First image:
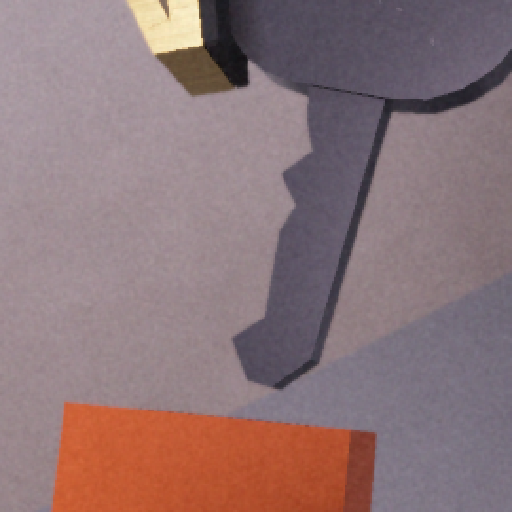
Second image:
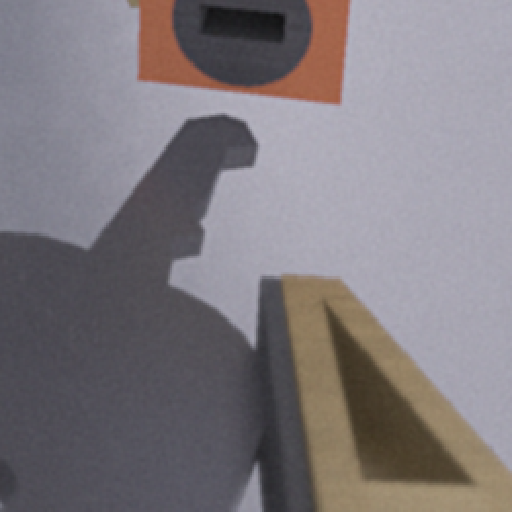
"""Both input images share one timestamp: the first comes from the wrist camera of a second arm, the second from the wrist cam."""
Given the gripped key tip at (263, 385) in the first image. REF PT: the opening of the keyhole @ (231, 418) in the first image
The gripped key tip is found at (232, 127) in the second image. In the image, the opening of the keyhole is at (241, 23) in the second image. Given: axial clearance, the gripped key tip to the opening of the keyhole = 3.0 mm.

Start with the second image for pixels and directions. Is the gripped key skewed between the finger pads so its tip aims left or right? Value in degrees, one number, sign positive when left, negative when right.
-21.7

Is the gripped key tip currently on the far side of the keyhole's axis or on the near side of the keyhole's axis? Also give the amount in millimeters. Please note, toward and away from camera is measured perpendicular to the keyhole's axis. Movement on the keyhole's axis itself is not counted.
far side, 9 mm

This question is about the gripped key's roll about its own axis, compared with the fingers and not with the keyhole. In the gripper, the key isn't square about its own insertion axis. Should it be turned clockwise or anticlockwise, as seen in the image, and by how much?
anticlockwise, 8.0°

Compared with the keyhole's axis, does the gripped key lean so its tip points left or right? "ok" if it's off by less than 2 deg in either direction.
right

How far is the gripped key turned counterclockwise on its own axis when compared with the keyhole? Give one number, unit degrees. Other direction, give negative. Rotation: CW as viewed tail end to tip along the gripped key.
-8.0
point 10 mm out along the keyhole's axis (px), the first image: (244, 283)
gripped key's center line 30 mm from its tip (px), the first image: (364, 40)
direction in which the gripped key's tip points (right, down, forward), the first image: [-0.28, 0.96, -0.07]
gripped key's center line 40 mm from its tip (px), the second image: (32, 423)
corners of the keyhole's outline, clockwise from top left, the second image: (199, 3), (285, 13), (283, 44), (198, 34)
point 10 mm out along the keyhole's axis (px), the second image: (226, 73)
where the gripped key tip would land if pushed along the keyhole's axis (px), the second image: (236, 111)
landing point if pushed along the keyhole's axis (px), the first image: (260, 422)
